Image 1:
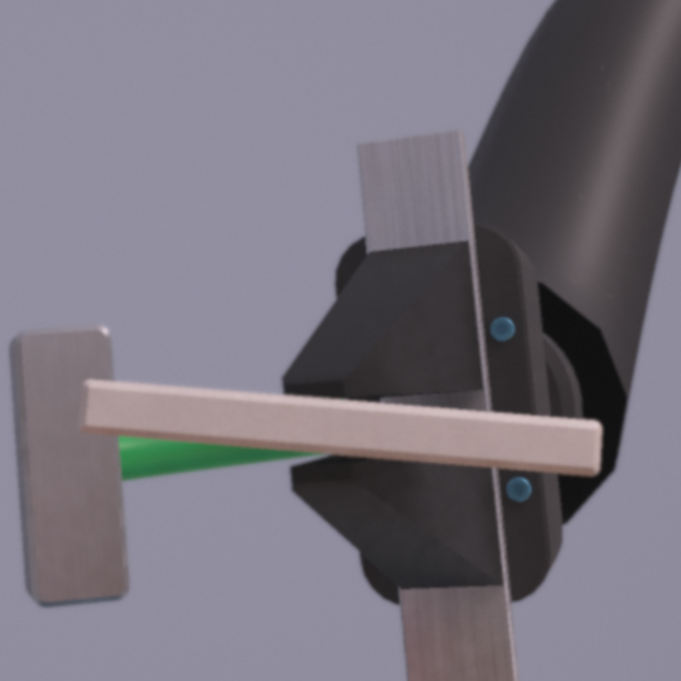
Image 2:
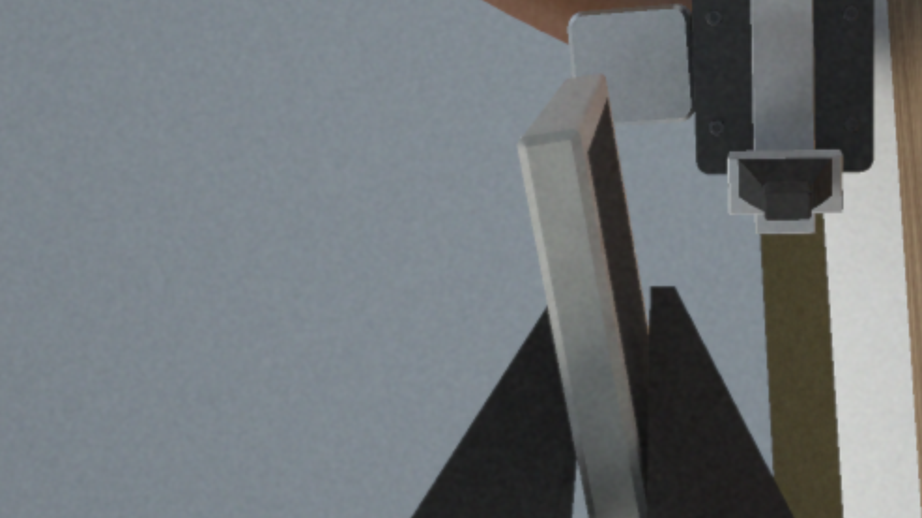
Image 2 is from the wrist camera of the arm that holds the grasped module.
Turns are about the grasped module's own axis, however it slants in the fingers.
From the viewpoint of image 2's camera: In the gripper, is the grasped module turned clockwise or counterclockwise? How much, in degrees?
9° counterclockwise

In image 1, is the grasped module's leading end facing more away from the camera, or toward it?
Toward

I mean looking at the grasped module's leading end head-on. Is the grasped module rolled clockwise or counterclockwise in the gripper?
Clockwise

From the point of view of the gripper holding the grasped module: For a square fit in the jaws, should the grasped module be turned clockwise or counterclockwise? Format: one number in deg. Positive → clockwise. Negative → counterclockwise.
9
